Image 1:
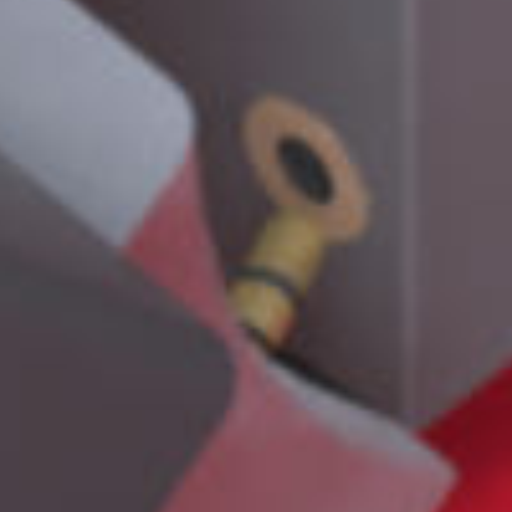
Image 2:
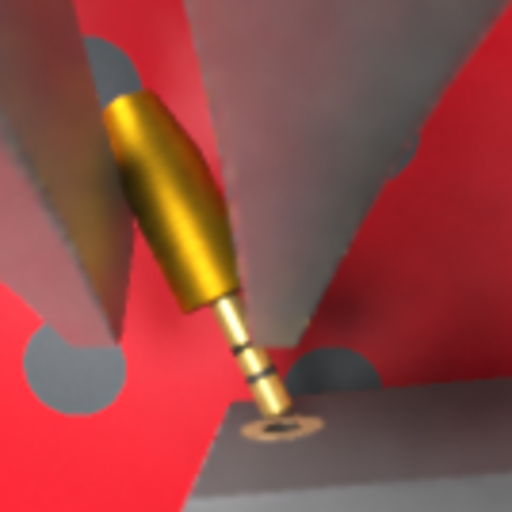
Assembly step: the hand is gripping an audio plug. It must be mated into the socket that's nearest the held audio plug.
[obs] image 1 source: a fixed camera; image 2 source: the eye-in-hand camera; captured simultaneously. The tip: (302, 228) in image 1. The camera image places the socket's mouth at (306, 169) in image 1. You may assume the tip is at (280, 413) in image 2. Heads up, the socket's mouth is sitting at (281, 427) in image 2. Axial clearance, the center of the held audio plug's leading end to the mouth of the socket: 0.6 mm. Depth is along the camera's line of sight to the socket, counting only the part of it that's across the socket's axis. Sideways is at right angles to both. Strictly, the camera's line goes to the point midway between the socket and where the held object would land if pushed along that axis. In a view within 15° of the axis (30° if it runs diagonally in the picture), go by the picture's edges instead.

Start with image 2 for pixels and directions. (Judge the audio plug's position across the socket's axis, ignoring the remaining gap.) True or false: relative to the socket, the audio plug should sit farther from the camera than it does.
False

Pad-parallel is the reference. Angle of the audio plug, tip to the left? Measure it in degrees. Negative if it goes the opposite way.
-25

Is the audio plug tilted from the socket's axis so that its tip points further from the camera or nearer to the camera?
Nearer

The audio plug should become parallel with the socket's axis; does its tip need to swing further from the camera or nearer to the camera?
Further
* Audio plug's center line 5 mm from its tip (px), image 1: (264, 300)
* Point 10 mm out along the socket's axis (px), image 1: (169, 272)
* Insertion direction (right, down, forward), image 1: [0.68, -0.51, 0.53]
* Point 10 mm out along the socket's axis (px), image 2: (272, 333)
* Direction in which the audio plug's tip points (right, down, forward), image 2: [0.43, 0.90, 0.11]
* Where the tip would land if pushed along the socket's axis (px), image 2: (280, 418)
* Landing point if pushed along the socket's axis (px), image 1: (310, 222)
